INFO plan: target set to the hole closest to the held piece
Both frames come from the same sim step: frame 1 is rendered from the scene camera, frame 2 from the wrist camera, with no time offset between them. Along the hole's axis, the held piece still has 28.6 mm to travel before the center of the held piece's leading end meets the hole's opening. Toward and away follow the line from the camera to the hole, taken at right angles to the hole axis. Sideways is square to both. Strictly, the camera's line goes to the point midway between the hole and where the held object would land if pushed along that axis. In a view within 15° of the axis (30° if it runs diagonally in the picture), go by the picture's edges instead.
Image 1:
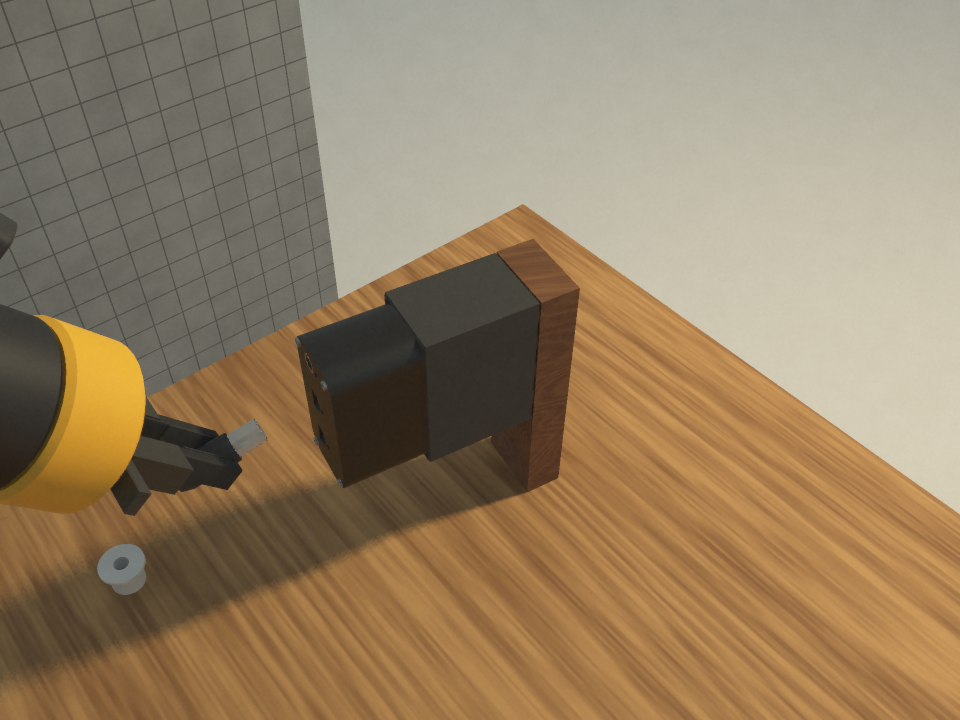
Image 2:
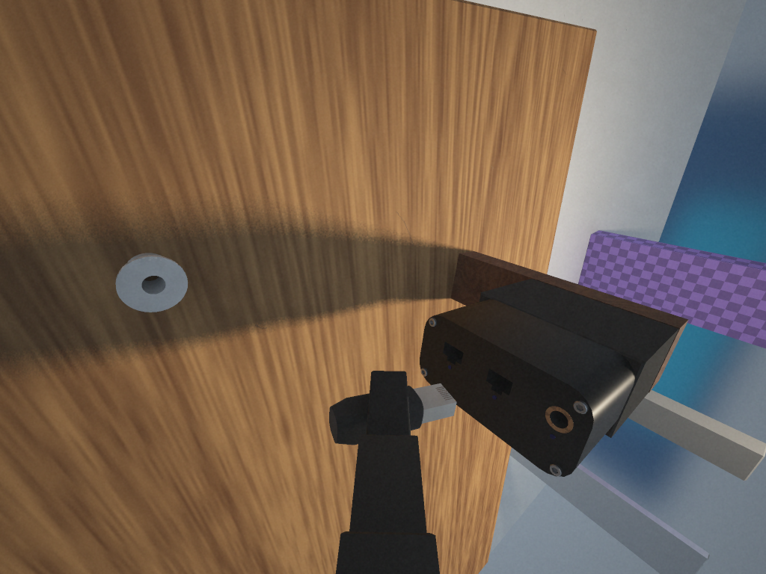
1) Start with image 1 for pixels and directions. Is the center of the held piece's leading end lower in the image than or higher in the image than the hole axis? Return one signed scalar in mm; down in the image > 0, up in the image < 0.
3.3
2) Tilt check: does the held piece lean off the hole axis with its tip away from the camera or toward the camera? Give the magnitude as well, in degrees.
12 degrees toward
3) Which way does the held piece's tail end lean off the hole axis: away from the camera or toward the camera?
Away
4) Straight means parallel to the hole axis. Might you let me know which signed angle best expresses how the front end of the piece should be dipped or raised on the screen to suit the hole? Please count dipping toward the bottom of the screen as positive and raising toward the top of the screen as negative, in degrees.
+10°
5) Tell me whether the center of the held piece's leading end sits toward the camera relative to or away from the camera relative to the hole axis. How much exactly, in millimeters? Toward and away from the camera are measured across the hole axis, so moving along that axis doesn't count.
3.7 mm away
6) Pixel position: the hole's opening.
(315, 400)
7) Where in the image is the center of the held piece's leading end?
(261, 429)
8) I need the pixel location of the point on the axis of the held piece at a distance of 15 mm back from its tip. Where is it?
(233, 446)
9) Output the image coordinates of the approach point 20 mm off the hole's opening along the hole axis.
(276, 415)
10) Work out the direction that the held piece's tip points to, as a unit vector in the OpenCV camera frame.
[0.84, -0.52, 0.13]
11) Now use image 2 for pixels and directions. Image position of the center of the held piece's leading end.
(447, 398)
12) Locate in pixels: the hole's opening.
(498, 381)
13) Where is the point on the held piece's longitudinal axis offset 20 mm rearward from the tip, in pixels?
(402, 409)
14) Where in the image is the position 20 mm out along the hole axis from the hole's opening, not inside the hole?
(470, 398)
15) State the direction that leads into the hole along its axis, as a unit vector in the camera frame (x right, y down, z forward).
[0.78, -0.15, 0.60]
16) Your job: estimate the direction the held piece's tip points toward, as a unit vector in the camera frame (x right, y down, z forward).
[0.92, -0.05, 0.39]
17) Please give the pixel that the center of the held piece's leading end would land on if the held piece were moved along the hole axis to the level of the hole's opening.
(489, 376)
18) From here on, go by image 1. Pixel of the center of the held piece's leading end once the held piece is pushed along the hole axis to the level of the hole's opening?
(316, 407)
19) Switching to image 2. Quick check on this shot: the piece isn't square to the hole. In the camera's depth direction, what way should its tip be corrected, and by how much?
Away from the camera, 9°
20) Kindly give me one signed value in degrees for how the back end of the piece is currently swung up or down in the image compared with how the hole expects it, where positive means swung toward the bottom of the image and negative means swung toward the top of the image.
-13°
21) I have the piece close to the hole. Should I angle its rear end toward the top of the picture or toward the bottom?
Bottom
